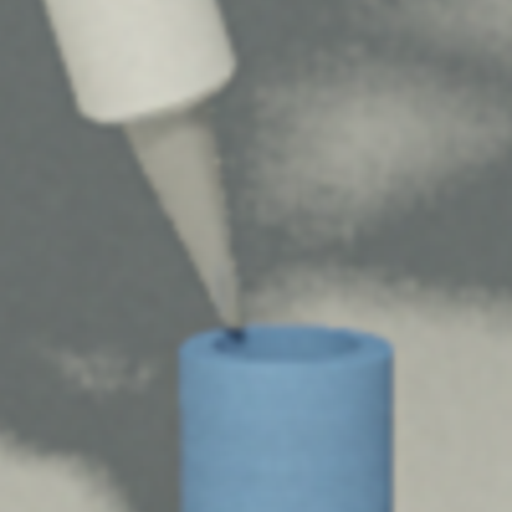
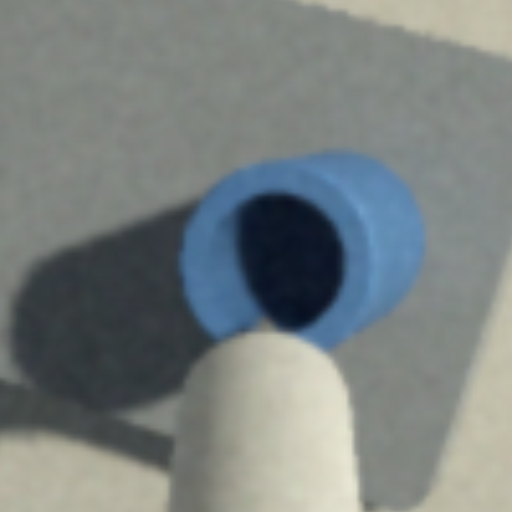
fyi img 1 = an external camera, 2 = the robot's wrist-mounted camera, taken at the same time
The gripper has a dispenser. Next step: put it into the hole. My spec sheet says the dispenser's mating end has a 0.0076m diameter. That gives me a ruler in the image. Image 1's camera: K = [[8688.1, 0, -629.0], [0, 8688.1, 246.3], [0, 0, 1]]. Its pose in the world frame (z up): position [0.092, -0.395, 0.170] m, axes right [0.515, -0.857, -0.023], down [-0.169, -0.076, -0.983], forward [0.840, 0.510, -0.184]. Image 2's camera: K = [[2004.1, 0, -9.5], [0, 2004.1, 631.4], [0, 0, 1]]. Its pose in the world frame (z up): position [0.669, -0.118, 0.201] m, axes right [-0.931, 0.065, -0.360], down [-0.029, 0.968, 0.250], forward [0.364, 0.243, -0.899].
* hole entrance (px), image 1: (286, 344)
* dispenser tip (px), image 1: (233, 322)
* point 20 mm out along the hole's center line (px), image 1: (286, 96)
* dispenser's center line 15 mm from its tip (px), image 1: (178, 150)
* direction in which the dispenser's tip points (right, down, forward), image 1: [0.32, 0.91, 0.26]
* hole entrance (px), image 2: (275, 264)
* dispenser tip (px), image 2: (263, 327)
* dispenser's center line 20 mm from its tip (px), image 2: (263, 410)
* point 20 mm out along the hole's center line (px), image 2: (213, 287)
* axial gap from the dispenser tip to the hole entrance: 1 mm
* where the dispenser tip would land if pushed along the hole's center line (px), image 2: (266, 325)
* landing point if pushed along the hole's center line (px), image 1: (233, 337)
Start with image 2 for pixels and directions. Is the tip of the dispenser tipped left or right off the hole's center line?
left
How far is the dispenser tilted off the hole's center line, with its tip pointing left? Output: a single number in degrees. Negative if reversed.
14
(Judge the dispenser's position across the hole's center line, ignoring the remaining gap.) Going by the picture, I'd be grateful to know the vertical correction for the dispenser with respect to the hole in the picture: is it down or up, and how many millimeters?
Up, 5 mm
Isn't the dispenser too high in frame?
No
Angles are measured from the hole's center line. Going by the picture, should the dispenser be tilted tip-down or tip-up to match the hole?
tip-down
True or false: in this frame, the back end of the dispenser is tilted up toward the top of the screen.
False
